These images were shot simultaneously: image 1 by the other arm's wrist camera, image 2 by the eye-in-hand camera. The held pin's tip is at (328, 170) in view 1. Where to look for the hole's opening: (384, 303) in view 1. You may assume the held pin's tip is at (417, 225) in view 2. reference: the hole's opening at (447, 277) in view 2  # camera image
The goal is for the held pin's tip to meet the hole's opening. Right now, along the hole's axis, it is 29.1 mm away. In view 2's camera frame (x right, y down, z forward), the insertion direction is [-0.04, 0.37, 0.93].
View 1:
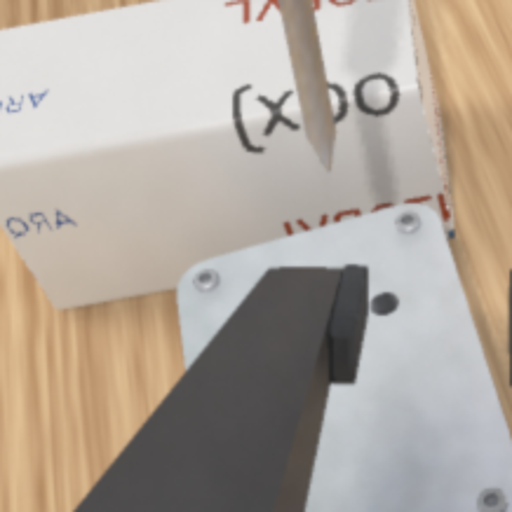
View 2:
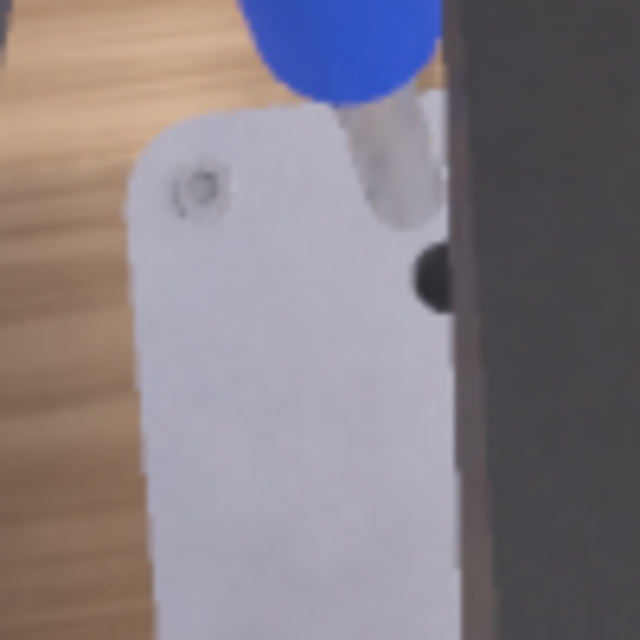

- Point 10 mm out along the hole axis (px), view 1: (371, 265)
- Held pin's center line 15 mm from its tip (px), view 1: (311, 85)
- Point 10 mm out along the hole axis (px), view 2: (454, 250)
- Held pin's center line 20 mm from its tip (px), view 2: (383, 120)
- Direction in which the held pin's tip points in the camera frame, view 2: [0.09, 0.45, 0.89]
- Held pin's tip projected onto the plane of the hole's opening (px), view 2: (402, 308)
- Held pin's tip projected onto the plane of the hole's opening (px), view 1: (370, 292)
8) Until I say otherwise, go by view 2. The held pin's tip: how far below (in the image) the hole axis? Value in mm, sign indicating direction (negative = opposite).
2.1
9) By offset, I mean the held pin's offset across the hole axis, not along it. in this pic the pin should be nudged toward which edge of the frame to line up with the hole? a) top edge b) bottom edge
a
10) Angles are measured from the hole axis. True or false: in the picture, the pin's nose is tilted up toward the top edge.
False
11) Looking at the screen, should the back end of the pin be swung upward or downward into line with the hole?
downward
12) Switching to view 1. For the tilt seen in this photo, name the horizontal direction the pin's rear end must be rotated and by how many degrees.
Left, 6°
